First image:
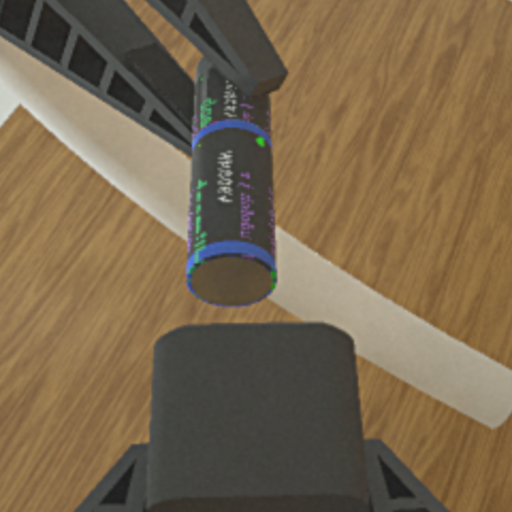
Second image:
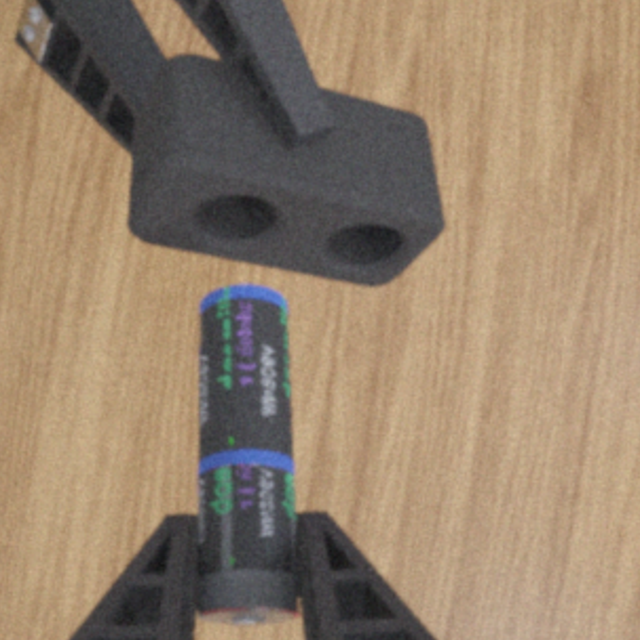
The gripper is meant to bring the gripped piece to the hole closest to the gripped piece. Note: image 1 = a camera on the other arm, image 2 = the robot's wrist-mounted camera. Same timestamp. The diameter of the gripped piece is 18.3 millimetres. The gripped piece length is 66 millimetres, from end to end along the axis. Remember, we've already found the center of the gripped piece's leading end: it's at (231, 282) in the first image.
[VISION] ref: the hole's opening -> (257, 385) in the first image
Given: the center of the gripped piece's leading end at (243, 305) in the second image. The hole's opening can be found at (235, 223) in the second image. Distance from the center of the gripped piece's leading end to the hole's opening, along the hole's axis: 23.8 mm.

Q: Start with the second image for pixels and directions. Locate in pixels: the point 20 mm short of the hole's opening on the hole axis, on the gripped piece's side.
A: (236, 300)
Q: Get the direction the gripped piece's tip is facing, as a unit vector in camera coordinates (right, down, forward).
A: [-0.01, -0.85, 0.53]
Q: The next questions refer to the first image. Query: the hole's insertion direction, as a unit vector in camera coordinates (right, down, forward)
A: [0.02, 0.75, -0.66]
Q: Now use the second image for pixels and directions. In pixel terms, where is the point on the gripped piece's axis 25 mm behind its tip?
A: (245, 416)
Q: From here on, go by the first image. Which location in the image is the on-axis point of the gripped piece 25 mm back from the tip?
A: (231, 190)
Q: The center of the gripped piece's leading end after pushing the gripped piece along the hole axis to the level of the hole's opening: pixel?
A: (231, 384)
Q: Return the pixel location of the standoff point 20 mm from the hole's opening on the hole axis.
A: (255, 298)
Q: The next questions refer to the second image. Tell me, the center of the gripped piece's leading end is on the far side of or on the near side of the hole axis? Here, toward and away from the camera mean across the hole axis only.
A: Near side
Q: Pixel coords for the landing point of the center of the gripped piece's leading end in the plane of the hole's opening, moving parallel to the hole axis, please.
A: (241, 212)
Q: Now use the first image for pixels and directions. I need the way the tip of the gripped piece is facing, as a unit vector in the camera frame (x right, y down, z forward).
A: [0.02, 0.75, -0.66]
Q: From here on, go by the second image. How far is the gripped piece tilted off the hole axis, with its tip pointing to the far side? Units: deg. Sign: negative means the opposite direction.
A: -0.2
